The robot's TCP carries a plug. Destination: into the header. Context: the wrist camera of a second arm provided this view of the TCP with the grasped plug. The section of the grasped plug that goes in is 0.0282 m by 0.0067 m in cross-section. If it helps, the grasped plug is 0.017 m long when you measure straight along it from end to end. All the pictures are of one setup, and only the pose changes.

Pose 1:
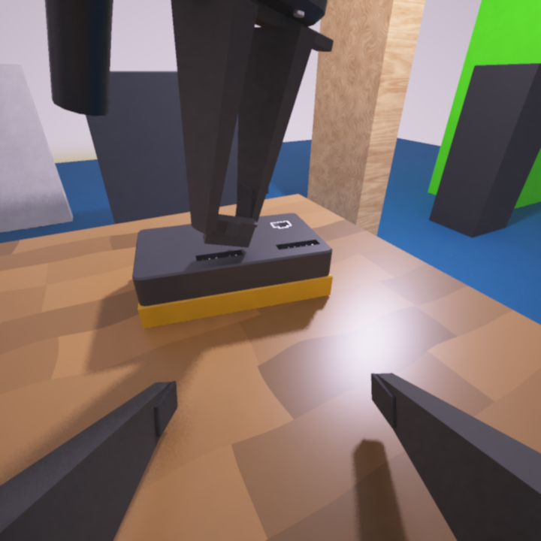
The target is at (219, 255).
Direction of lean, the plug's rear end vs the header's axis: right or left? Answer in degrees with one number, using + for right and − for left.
17

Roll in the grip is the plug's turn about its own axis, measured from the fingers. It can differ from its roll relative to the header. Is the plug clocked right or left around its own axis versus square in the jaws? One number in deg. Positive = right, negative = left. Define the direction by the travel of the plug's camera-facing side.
-29

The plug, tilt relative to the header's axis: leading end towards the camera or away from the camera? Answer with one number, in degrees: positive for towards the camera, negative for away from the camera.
-7

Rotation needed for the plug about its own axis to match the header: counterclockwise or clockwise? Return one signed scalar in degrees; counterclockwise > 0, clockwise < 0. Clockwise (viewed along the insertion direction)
-2

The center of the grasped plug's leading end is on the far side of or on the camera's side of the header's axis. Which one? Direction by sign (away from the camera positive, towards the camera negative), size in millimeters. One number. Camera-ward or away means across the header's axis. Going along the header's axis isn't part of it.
3.6

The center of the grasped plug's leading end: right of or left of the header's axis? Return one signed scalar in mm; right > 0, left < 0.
4.6

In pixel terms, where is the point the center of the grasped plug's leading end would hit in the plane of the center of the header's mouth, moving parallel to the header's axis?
(226, 252)

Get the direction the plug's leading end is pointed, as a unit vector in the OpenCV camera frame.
[-0.30, 0.77, 0.57]

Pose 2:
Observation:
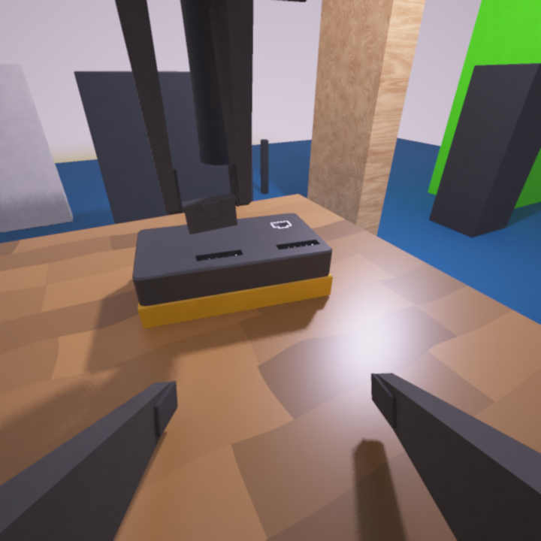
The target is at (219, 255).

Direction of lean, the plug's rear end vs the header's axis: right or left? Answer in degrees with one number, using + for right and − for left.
-3

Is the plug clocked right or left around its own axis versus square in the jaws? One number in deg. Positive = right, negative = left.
0

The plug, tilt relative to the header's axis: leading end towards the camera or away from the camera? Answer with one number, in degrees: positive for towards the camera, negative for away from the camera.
-5

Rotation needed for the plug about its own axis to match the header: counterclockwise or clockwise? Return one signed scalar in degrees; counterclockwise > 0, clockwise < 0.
-3

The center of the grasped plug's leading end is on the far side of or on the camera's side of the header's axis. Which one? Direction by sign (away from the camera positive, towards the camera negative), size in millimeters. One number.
-0.3

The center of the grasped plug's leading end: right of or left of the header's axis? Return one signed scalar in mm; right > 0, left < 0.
-2.4

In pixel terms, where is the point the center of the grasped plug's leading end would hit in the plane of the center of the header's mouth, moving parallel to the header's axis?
(215, 255)

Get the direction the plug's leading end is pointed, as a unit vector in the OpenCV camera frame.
[0.04, 0.80, 0.60]

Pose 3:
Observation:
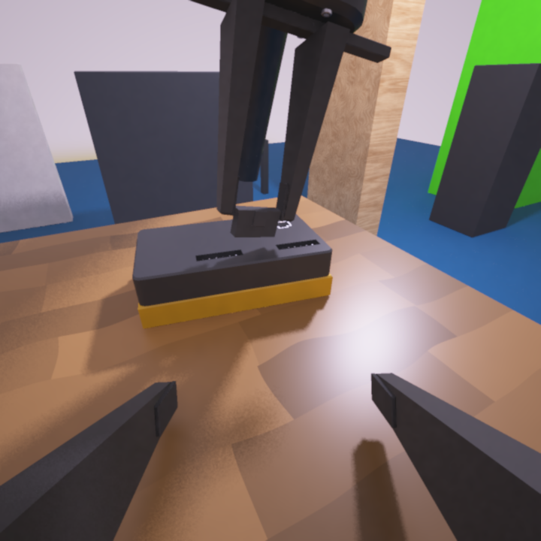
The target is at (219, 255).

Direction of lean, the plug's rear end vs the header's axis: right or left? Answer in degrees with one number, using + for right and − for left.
13

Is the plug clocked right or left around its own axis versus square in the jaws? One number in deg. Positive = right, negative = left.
12

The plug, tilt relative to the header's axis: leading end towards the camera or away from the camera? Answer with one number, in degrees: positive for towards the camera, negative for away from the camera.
3

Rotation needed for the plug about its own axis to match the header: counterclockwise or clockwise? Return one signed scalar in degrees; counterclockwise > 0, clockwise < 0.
-12

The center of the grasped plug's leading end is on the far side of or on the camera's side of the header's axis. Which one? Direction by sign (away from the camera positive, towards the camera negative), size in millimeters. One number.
6.0

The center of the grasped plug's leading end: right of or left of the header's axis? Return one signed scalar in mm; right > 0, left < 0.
21.4

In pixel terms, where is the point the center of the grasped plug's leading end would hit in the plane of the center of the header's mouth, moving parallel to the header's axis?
(253, 249)

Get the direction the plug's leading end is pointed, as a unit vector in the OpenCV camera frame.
[-0.21, 0.86, 0.46]

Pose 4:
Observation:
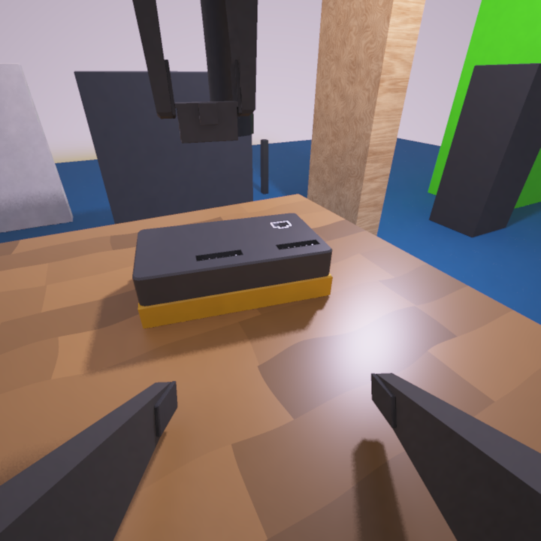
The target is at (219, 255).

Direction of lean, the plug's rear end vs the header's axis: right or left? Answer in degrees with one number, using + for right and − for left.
0

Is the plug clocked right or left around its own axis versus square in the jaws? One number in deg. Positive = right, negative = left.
0

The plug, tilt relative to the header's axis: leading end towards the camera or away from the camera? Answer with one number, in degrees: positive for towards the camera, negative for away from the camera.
0

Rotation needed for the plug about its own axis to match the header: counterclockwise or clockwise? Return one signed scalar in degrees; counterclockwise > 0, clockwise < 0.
0

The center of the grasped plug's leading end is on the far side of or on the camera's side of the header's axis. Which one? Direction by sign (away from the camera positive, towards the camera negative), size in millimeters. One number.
0.0

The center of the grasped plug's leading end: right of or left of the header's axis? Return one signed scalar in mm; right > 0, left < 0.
0.0

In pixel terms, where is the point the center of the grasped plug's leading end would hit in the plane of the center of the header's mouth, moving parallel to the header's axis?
(219, 255)

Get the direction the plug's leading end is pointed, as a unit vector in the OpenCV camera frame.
[0.00, 0.85, 0.53]

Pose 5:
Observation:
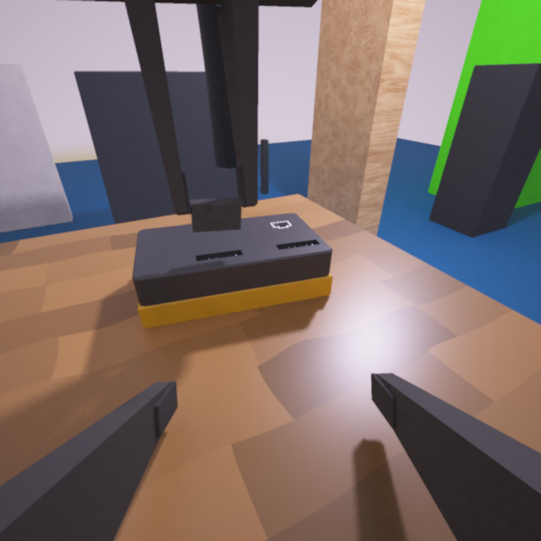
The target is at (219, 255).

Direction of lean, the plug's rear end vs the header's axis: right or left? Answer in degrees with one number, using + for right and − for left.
4

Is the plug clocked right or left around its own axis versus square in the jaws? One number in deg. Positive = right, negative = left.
0

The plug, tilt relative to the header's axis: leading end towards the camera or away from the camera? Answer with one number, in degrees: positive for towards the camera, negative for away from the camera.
-3

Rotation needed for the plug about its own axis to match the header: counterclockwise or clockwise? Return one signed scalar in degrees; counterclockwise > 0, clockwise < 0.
0

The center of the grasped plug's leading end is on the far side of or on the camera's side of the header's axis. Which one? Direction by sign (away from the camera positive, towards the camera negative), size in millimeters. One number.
2.9

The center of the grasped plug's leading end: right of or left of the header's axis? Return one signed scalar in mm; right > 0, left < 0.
-0.4

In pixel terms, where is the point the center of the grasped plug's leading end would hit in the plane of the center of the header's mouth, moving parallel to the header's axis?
(218, 253)

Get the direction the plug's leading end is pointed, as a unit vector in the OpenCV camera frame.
[-0.08, 0.82, 0.56]

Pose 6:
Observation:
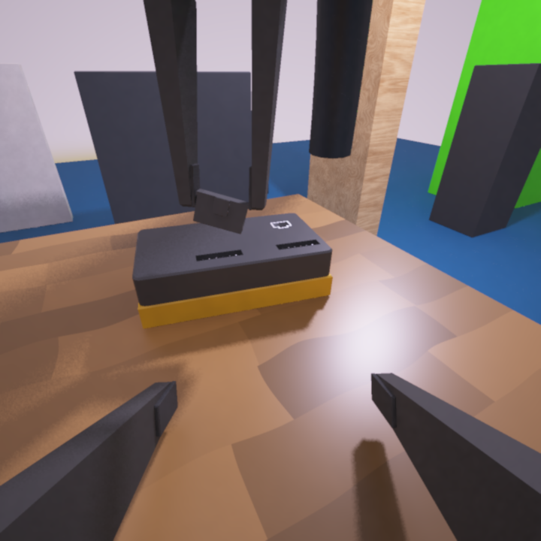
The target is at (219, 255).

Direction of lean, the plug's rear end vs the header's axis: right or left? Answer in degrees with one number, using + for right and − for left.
15

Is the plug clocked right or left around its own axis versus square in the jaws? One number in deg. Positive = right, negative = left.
1

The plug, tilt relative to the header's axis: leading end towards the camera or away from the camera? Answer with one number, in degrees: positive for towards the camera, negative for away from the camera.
3

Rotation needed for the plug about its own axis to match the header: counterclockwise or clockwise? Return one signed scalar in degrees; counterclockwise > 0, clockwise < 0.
22

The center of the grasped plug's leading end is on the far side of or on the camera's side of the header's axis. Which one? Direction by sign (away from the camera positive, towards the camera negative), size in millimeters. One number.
-2.5

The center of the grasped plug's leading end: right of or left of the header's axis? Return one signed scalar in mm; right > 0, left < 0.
0.7

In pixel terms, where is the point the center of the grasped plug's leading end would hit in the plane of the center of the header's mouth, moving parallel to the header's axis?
(220, 257)

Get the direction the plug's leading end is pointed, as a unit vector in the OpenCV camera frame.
[-0.25, 0.87, 0.43]

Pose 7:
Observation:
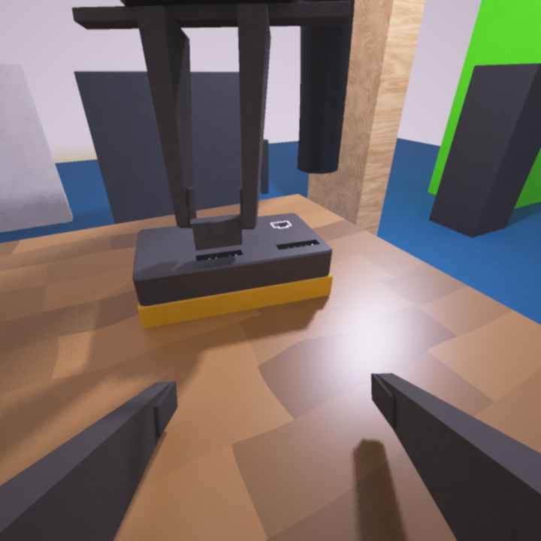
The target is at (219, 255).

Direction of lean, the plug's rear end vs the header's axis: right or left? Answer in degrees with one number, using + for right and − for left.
0

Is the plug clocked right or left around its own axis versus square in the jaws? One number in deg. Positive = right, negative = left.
20

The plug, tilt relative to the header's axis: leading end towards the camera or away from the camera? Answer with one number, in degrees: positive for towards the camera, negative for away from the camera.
0

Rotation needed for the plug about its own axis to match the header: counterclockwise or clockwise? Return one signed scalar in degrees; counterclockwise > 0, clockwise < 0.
0

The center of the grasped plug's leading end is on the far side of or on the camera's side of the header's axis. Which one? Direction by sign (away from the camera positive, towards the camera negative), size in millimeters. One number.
0.0

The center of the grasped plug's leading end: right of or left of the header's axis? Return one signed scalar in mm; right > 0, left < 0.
0.0

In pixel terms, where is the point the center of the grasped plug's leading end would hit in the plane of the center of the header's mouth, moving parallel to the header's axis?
(219, 255)

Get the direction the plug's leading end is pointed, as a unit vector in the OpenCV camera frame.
[0.00, 0.85, 0.53]

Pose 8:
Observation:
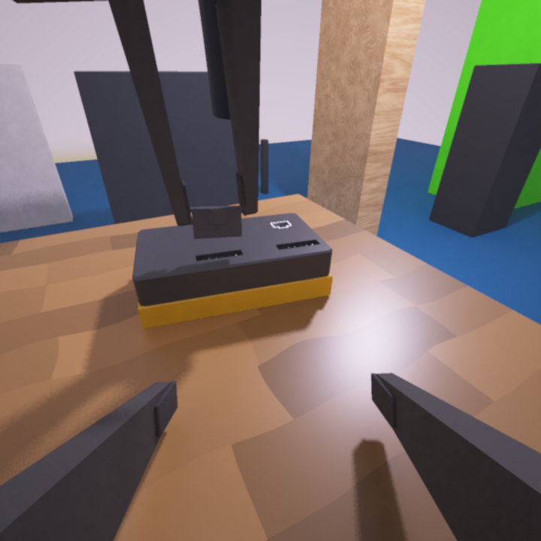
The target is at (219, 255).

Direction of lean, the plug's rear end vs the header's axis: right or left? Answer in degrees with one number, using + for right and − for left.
2

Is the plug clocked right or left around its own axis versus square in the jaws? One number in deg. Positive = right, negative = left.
0

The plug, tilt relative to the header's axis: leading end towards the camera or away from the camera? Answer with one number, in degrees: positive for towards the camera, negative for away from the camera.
11

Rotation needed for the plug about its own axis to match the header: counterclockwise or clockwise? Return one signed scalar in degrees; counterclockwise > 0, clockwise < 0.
2

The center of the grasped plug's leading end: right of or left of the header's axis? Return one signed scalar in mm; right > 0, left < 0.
-0.1

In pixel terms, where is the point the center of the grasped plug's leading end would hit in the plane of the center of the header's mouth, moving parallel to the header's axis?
(219, 255)

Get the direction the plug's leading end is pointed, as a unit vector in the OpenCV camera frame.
[-0.01, 0.94, 0.35]
